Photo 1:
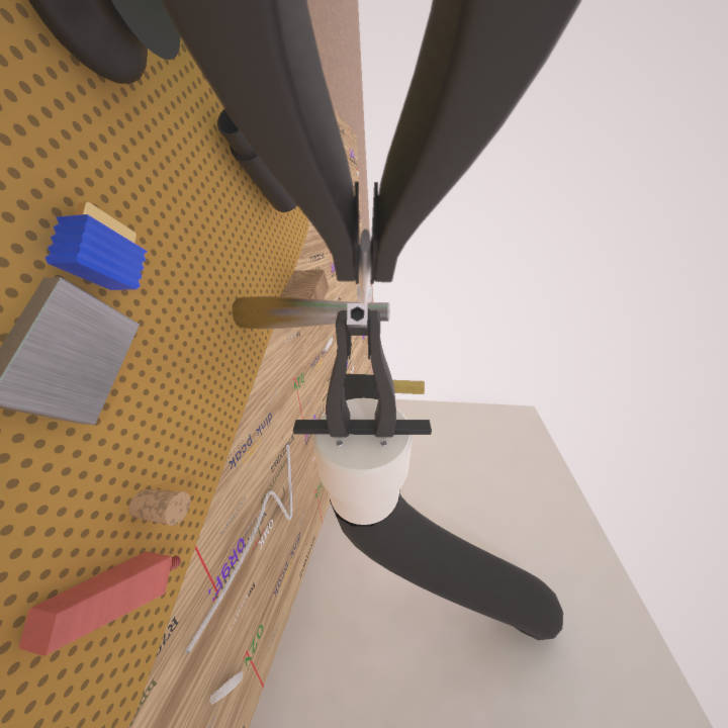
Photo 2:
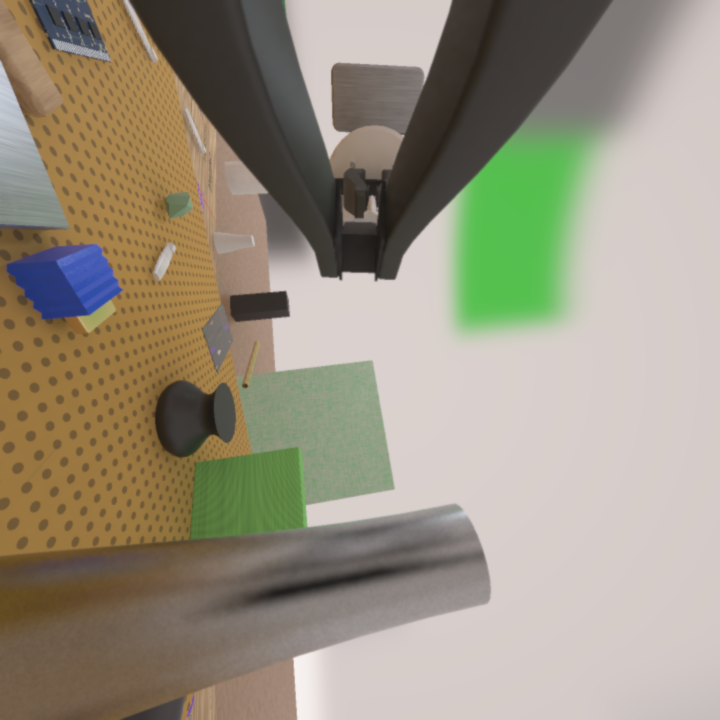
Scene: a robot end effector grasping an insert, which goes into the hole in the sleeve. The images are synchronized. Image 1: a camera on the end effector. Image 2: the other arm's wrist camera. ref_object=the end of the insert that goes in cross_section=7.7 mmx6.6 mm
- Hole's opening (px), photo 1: (357, 313)
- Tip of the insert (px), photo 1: (364, 297)
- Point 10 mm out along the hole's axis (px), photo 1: (356, 307)
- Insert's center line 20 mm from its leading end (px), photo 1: (364, 278)
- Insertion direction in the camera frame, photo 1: [0.01, 0.14, 0.99]
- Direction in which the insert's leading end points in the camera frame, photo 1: [-0.02, 0.14, 0.99]
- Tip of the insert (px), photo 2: (370, 220)
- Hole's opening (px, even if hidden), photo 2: (360, 235)
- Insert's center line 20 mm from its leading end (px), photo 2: (371, 211)
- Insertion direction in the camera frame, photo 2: [-0.01, 0.60, -0.80]
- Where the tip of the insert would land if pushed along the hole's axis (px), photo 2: (371, 234)
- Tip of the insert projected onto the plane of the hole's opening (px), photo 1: (365, 315)
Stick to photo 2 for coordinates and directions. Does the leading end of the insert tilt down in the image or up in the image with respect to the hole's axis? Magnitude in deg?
0.1° up
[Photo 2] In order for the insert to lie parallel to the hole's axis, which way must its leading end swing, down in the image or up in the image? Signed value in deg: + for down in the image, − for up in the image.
0.1
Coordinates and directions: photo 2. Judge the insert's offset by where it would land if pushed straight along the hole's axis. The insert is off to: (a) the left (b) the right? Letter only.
b
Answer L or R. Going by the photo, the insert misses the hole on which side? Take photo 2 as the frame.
R
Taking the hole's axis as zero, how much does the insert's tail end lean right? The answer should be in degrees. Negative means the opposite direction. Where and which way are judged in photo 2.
1.4
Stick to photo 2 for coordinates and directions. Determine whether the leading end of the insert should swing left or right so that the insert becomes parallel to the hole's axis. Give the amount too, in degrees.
1.4° right
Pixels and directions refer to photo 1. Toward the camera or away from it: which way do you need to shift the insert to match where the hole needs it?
Away
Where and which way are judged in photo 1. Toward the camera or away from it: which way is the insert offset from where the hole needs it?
Toward
